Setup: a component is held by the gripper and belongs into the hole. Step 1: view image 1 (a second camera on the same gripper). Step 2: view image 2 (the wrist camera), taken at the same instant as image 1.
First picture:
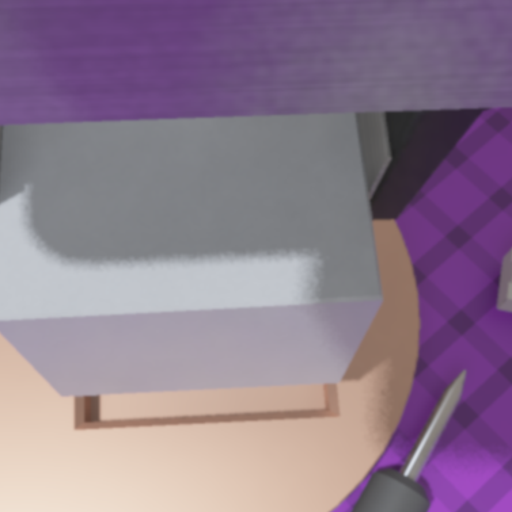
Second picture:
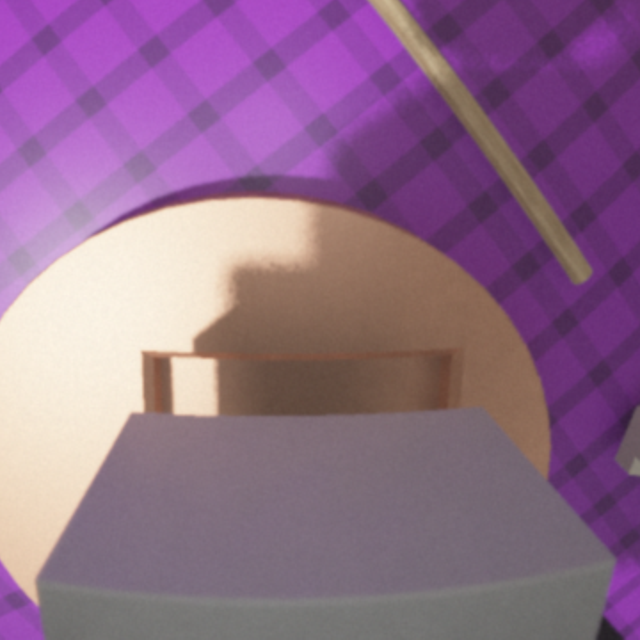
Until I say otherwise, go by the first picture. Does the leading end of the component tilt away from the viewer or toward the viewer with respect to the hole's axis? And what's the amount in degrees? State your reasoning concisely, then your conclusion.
If it were straight, the component would be seen about 22° from end-on
It's seen about 24° from end-on
Its back end leans 24 - 22 = 2° away from the viewer, so its leading end points toward the viewer
=> 2° toward
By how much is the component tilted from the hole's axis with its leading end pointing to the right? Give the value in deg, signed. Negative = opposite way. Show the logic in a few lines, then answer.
Leading end at (194, 263)
30 mm back along its center line: (183, 178)
If it were straight, that would be at (180, 185)
The difference has a component of 3.5 px to the right
At about 7.19 px/mm, that's 3.5 / 7.19 = 0.5 mm
Its back end leans asin(0.5 / 30) = 1° that way, so its leading end points to the left
=> -1
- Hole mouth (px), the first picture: (200, 297)
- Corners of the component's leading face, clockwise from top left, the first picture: (68, 159), (312, 144), (338, 383), (61, 397)
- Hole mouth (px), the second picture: (300, 493)
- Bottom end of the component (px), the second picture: (304, 558)
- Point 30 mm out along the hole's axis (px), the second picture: (307, 606)
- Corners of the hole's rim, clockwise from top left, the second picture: (151, 360), (454, 357), (428, 591), (163, 593)
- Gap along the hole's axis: 18.9 mm
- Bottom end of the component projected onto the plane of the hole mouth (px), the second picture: (300, 493)
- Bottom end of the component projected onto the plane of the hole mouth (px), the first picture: (200, 297)
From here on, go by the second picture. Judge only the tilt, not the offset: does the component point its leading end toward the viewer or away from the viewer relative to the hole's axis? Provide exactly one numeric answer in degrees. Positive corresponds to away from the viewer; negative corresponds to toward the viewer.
2
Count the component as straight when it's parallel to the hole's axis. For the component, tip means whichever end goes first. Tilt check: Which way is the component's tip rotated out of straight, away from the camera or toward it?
The tip is rotated 2° away from the camera.
